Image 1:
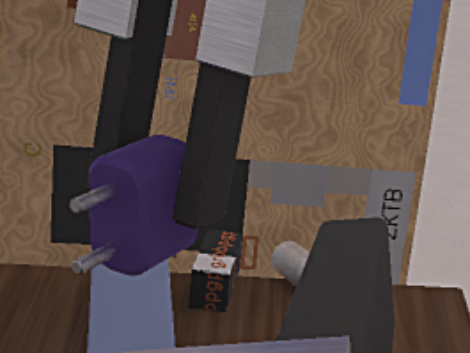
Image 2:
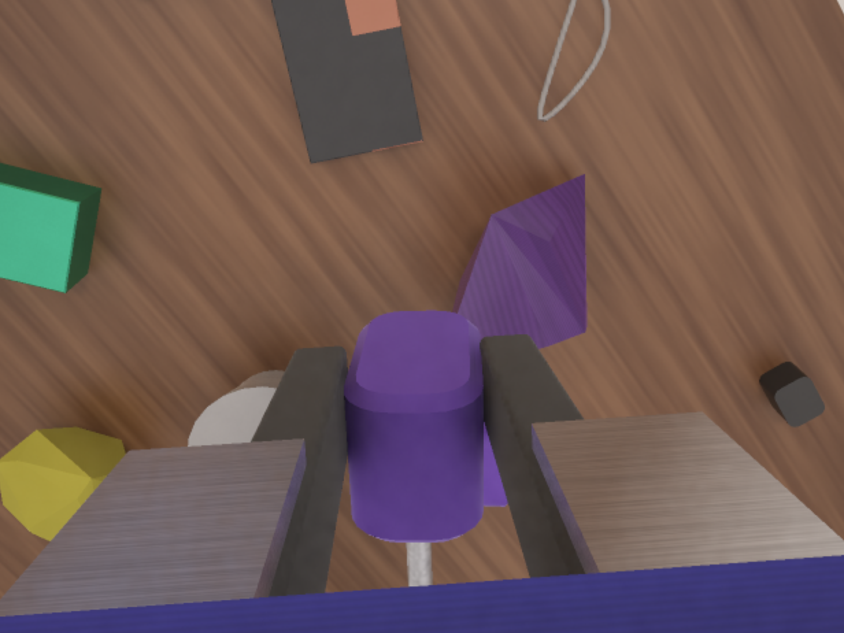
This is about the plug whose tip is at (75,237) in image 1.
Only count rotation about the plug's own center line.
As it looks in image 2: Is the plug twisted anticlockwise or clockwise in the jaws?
clockwise
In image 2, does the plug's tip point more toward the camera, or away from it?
away
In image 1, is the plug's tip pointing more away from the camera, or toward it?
toward
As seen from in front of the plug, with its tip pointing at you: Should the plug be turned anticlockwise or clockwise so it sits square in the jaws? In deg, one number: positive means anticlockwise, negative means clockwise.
-5
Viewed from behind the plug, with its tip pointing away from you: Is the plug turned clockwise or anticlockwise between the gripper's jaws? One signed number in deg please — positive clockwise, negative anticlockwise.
+5
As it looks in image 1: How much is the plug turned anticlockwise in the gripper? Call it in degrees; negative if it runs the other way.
+5
